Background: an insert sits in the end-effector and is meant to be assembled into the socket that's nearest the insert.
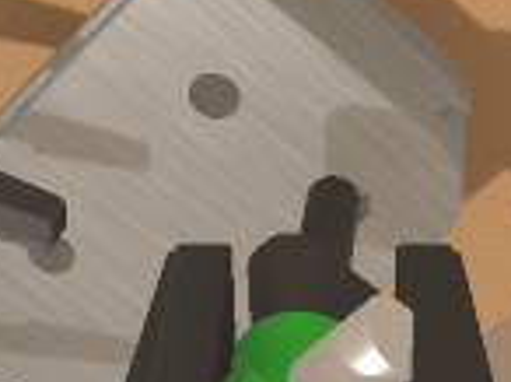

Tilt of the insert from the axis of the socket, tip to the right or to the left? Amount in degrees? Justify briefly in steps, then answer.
Tip at (333, 196)
30 mm back along its center line: (306, 360)
If it were straight, that would be at (300, 356)
The difference has a component of 6.9 px to the right
At about 8.48 px/mm, that's 6.9 / 8.48 = 0.8 mm
Its rear end leans asin(0.8 / 30) = 2° that way, so its tip points to the left
=> 2 degrees left

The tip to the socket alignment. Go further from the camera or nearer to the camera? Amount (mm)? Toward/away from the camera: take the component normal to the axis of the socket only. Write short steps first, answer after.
Tip at (333, 196), socket at (345, 203)
Gap along the axis ≈ 6.0 mm
Pushed straight in, it lands at (339, 170)
Its miss has a component of 30.9 px nearer to the camera
Scale that way ≈ 5.69 px/mm
Offset = 30.9 / 5.69 = 5.4 mm
=> 5.4 mm further

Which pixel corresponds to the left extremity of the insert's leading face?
(307, 191)

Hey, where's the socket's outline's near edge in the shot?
(349, 182)

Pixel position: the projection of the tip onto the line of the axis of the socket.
(339, 230)
